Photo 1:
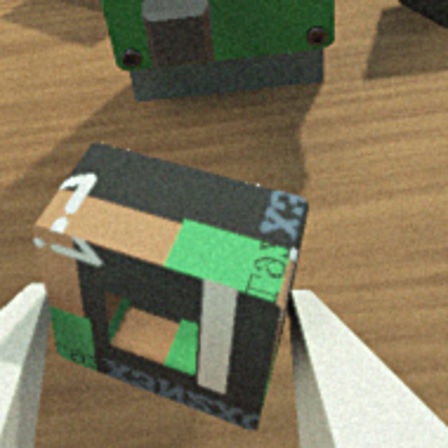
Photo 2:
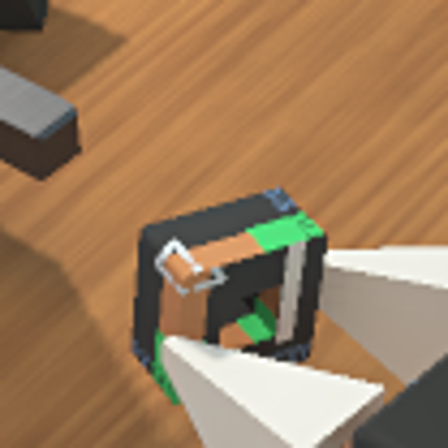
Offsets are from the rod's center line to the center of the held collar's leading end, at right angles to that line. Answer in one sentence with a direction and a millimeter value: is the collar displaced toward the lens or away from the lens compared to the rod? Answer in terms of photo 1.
It is displaced 13.1 mm away from the lens.
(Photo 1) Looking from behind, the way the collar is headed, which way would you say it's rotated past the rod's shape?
Clockwise.
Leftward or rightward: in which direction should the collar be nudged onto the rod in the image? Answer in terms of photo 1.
Leftward
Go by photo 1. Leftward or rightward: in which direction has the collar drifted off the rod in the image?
Rightward
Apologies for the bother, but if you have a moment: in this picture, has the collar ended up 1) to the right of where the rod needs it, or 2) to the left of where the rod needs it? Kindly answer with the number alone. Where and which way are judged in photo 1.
1
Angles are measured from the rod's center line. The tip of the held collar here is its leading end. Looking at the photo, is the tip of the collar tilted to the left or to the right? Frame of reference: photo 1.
To the right.
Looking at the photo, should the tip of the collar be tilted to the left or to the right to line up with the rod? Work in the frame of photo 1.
To the left.
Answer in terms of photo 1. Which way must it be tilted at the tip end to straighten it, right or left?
left
